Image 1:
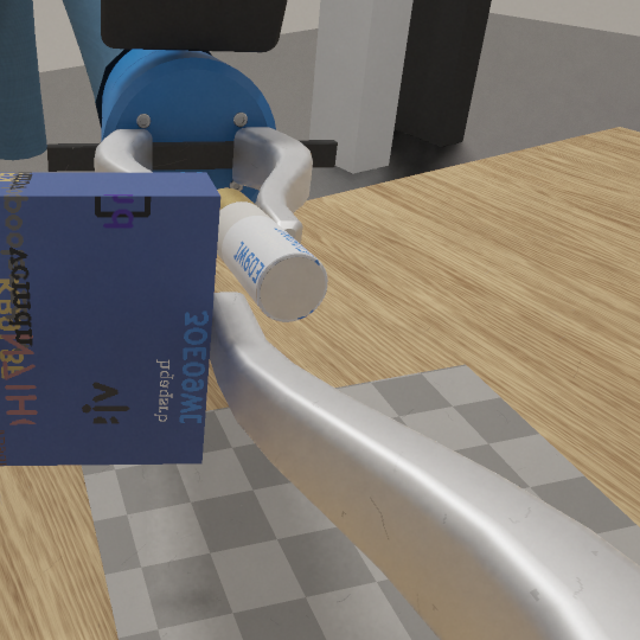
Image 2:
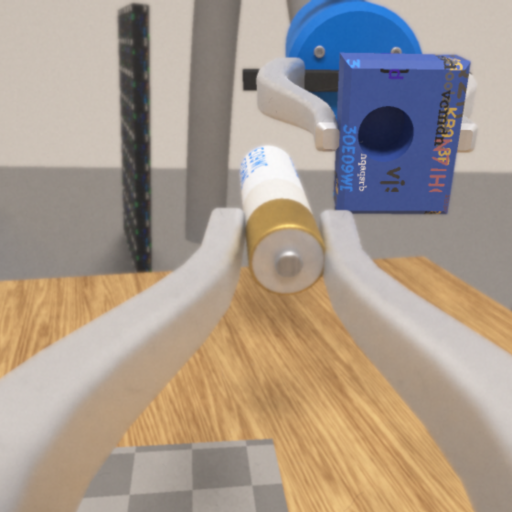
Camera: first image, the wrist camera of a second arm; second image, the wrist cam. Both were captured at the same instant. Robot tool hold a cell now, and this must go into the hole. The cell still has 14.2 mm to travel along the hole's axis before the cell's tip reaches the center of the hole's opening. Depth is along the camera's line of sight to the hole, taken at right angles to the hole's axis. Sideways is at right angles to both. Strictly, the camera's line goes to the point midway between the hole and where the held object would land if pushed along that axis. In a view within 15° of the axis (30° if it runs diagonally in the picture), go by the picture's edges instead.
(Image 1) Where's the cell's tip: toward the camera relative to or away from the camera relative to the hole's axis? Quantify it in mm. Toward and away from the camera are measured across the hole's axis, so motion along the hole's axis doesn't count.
Away, 18.9 mm
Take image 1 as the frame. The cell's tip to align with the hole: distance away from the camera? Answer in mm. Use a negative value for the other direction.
-18.9
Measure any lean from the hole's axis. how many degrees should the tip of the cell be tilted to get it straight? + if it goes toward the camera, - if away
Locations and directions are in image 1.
+2°
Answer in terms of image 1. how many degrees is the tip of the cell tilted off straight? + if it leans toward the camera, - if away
-2°
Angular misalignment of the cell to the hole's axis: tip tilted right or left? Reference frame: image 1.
Right
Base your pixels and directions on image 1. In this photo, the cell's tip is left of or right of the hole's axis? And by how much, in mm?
Right, 27.6 mm
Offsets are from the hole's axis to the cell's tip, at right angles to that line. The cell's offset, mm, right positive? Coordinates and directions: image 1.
27.6 mm
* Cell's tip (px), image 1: (292, 289)
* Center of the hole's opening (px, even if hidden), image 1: (123, 286)
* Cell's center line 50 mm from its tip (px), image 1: (223, 215)
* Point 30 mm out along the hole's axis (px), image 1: (119, 231)
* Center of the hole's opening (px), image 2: (385, 134)
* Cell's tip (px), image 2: (267, 172)
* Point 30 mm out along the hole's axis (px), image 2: (407, 168)
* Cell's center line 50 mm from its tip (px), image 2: (288, 262)
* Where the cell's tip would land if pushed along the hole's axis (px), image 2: (268, 156)
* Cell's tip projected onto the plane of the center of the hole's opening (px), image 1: (313, 320)
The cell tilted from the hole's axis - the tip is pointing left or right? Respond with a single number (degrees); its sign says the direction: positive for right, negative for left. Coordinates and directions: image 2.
-6
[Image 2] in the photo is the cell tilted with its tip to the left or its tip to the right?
left
